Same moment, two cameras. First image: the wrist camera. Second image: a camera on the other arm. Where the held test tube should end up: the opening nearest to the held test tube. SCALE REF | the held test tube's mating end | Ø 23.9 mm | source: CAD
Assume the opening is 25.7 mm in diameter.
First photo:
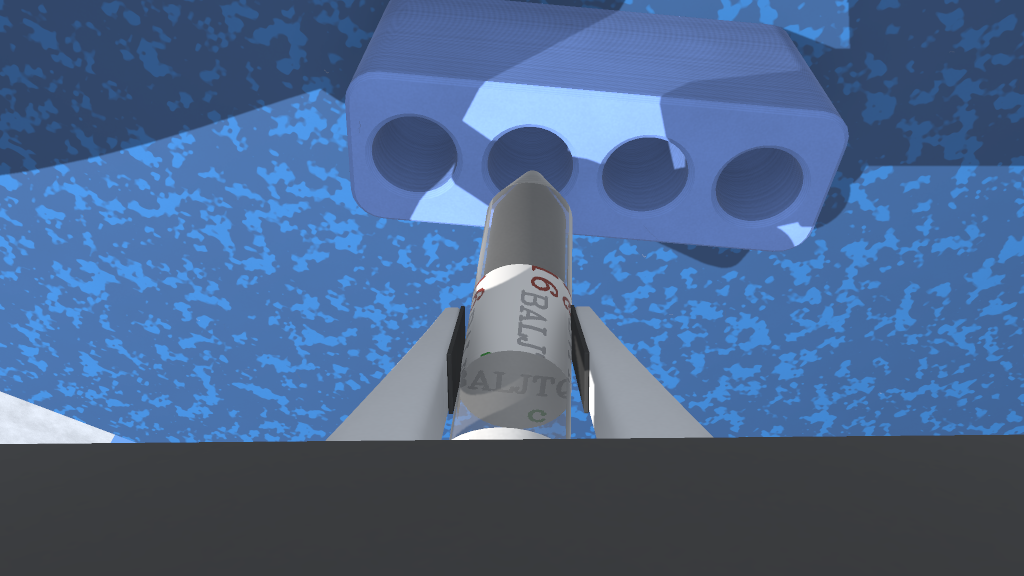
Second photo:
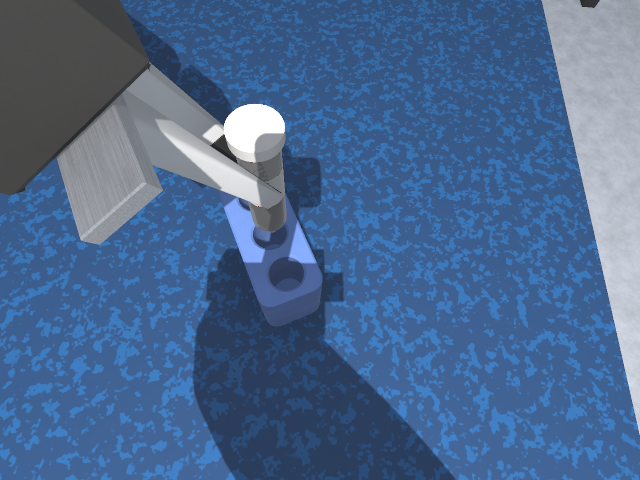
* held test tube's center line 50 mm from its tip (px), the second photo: [266, 196]
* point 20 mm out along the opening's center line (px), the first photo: [528, 205]
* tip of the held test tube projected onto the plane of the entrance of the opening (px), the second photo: [272, 230]
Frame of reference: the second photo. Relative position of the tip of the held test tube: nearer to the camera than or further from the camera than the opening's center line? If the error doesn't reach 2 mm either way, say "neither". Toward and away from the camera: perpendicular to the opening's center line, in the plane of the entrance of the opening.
neither
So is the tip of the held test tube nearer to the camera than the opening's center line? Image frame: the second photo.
no
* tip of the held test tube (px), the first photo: [532, 179]
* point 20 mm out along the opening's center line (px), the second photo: [267, 220]
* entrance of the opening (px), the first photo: [530, 168]
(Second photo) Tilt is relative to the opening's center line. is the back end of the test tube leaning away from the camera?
no
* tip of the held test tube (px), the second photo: [271, 228]
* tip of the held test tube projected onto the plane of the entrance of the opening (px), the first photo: [532, 175]
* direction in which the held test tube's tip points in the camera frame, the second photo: [-0.05, 0.39, 0.92]
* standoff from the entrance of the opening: 2.1 mm
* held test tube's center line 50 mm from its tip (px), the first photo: [523, 284]
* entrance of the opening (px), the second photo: [269, 232]
